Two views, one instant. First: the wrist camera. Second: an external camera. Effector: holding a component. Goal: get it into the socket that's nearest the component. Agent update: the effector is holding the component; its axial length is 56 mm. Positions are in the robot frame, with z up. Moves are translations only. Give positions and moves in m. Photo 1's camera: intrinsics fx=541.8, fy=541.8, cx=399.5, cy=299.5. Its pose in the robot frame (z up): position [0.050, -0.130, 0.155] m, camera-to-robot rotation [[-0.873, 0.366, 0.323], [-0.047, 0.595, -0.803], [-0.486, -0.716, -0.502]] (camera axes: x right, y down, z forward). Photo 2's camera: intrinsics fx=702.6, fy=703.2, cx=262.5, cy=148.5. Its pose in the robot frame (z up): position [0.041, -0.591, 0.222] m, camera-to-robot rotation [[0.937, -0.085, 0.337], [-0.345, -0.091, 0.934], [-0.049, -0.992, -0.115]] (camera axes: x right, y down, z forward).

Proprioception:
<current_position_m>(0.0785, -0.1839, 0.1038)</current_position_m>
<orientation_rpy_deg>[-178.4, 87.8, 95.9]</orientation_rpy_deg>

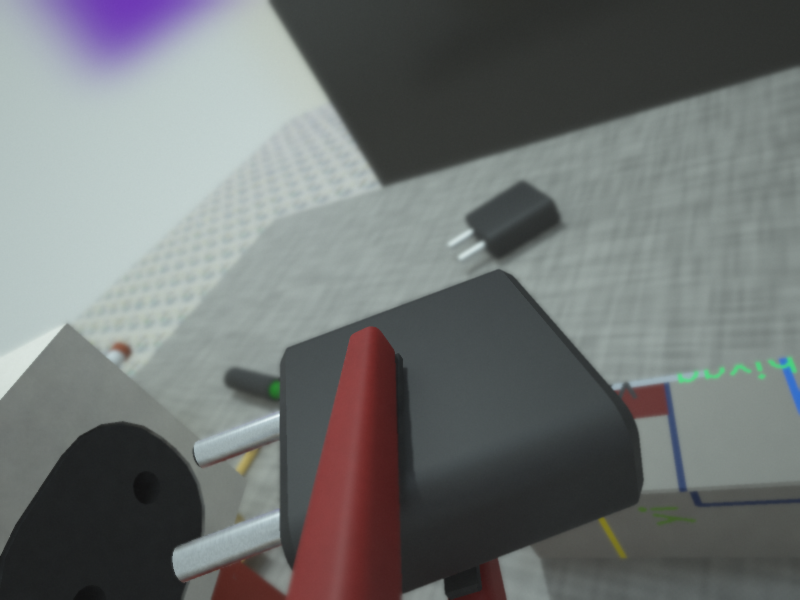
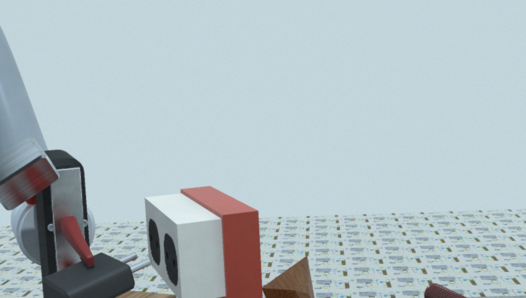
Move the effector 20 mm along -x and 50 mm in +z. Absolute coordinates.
(0.0585, -0.1839, 0.1538)
